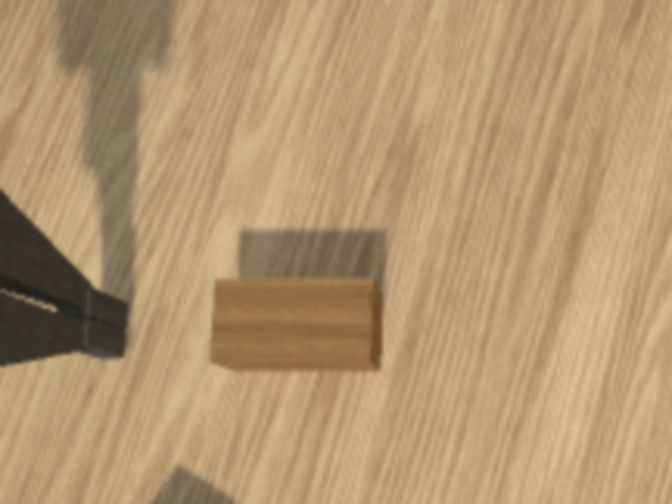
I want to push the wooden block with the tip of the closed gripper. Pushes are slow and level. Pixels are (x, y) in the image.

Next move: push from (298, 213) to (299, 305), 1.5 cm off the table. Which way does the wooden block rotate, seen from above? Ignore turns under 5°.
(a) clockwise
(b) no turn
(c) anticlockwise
b

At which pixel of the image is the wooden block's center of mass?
(301, 326)
